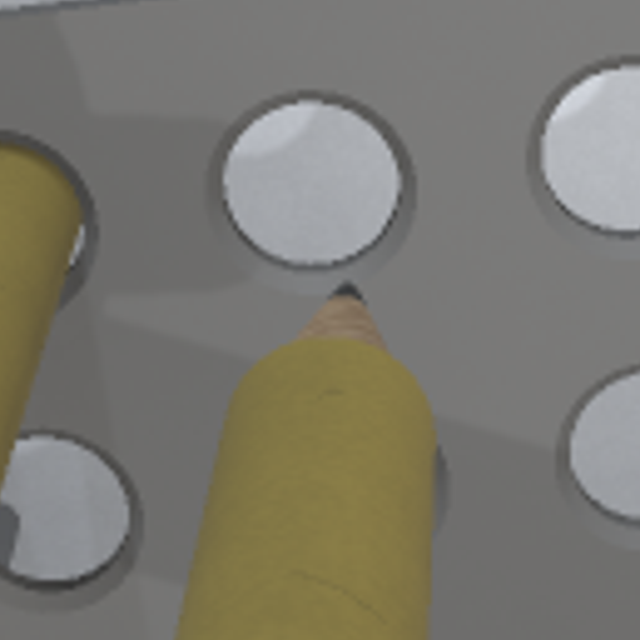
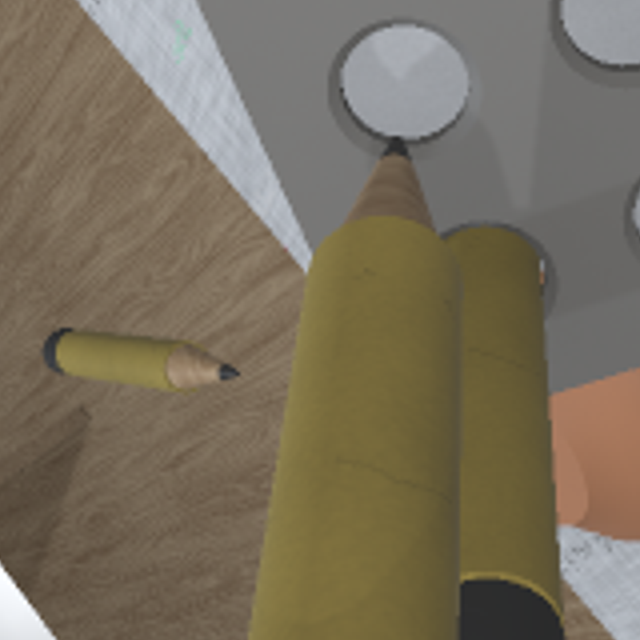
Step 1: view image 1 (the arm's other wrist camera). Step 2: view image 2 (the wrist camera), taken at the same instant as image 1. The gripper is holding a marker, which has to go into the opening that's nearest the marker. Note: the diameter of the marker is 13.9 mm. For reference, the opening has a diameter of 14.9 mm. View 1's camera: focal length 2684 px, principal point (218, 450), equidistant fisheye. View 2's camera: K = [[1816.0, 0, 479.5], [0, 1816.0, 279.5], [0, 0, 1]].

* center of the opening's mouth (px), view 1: (310, 194)
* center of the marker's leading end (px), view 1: (348, 290)
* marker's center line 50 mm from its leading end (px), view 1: (312, 568)
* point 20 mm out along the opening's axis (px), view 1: (307, 272)
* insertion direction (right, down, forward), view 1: [0.05, -0.38, 0.92]
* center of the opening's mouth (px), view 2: (404, 91)
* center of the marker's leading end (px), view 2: (397, 141)
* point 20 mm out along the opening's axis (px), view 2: (397, 162)
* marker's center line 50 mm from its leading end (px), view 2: (373, 414)
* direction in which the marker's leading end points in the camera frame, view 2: [0.00, -0.50, 0.87]
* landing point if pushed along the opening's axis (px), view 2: (405, 65)
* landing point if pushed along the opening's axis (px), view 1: (348, 204)

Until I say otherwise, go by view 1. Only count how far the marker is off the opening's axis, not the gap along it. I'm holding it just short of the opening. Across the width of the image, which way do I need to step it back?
To the left.

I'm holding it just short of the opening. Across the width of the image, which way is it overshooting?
To the right.

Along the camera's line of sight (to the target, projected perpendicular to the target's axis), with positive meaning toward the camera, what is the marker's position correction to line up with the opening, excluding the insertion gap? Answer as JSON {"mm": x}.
{"mm": 0.8}

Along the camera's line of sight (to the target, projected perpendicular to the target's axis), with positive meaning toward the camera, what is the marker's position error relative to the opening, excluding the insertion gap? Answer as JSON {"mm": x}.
{"mm": -0.8}

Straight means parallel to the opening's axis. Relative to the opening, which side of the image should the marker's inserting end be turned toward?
Left

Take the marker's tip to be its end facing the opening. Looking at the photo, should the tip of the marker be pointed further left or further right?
It should be pointed further left.

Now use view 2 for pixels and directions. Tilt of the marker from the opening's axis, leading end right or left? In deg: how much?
0 degrees

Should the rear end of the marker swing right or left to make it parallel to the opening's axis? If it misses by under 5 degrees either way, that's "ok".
ok
